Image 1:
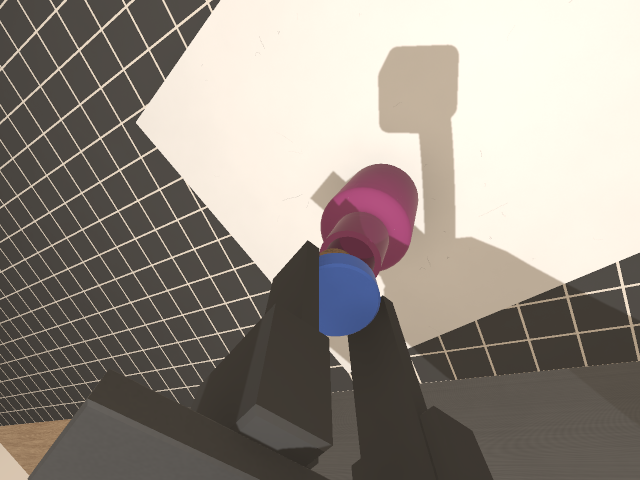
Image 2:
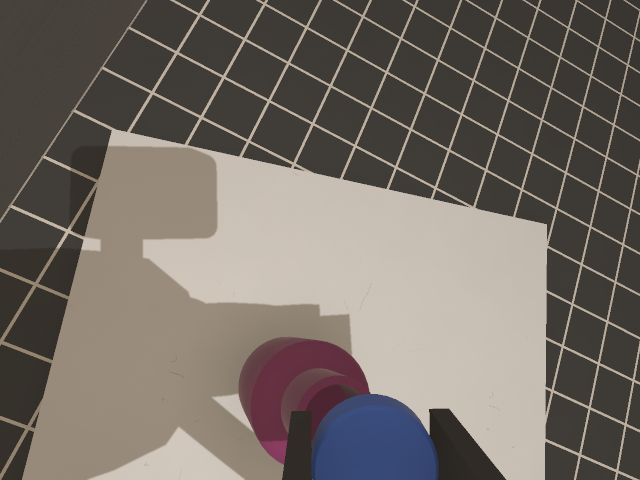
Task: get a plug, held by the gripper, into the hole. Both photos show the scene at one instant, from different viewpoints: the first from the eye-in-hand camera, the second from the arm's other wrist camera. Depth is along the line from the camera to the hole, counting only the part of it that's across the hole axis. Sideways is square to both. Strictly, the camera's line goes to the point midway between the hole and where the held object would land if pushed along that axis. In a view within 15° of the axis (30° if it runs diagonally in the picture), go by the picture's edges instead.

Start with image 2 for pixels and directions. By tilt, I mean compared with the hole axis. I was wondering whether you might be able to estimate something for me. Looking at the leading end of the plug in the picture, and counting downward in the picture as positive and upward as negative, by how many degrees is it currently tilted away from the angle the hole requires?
-11.1°
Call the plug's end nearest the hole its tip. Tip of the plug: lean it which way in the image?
Left
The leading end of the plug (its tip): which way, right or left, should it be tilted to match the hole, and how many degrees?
Left, 13.8°
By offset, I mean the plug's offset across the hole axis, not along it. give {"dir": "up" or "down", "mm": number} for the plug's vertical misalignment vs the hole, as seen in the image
{"dir": "up", "mm": 1}
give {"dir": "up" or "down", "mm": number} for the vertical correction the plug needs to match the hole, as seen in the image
{"dir": "down", "mm": 1}
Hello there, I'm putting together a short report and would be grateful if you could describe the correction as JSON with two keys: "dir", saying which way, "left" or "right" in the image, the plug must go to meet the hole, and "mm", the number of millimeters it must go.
{"dir": "left", "mm": 5}
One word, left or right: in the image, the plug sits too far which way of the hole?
right
